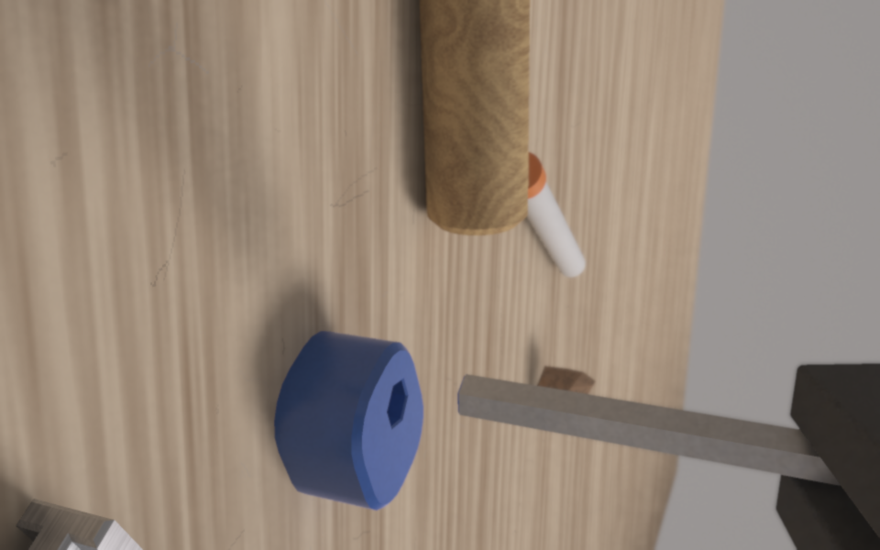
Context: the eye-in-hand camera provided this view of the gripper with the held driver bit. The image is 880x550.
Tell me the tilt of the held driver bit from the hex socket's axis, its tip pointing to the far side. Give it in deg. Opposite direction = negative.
2
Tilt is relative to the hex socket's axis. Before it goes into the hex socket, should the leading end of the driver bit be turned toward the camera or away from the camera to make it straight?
toward
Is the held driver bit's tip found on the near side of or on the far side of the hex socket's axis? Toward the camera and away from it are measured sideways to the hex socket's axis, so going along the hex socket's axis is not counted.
Near side
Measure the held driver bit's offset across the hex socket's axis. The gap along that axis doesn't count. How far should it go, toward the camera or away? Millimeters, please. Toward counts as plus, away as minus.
-4 mm
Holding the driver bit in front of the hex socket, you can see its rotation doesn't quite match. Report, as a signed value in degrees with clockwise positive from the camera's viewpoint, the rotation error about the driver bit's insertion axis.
+20 degrees
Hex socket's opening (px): [397, 403]
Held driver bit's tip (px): [464, 394]
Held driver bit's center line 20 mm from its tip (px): [593, 417]
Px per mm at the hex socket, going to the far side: 2.3
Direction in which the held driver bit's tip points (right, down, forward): [-0.92, -0.11, 0.38]
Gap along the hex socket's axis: 12 mm
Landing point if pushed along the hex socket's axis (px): [393, 382]
